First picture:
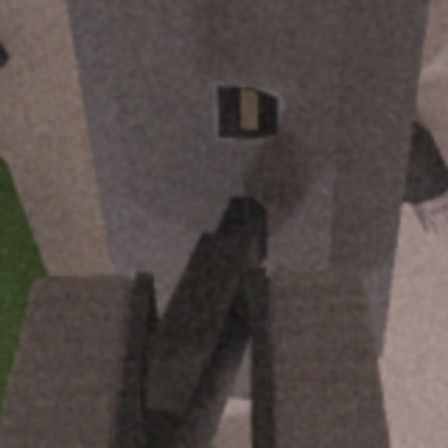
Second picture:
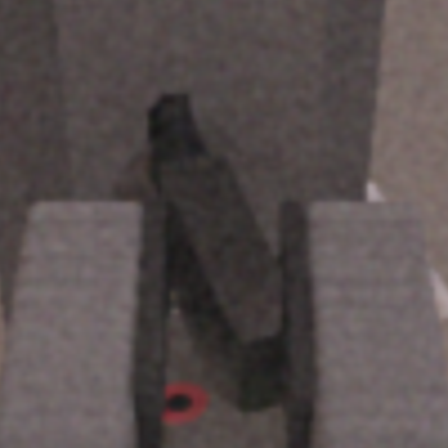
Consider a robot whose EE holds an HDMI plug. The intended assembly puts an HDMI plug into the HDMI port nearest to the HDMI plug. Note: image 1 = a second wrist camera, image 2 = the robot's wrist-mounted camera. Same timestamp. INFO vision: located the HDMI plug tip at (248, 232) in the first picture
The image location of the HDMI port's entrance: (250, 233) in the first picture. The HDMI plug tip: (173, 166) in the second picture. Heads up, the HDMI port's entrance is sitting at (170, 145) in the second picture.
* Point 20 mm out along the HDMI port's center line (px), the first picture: (231, 345)
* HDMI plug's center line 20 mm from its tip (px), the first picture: (204, 341)
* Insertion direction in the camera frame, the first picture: [0.06, -0.61, 0.79]
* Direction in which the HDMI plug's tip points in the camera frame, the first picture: [0.22, -0.57, 0.79]
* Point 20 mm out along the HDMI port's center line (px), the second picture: (189, 257)
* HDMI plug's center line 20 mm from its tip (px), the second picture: (222, 280)
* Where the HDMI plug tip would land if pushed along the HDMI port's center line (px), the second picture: (171, 158)
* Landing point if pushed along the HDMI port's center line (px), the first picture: (249, 224)
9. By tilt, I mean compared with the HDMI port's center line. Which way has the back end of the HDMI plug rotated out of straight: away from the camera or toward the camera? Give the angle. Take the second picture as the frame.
Away from the camera, 2.4°
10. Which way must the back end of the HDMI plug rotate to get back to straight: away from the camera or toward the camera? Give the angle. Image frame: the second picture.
Toward the camera, 2.4°
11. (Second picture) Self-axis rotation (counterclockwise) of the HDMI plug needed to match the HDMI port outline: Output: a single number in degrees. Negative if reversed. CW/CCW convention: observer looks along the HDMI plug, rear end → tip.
0.0
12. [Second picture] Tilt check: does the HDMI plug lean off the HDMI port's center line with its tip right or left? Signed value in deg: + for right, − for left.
-9.0
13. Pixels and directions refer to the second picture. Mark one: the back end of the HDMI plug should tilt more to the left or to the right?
left
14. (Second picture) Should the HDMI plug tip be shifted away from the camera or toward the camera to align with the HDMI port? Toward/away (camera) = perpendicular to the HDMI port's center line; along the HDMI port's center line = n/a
Toward
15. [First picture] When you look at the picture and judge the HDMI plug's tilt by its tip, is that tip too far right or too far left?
The tip is too far right.
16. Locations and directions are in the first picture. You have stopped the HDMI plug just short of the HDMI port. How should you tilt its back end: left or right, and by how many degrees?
Right, 9.3°
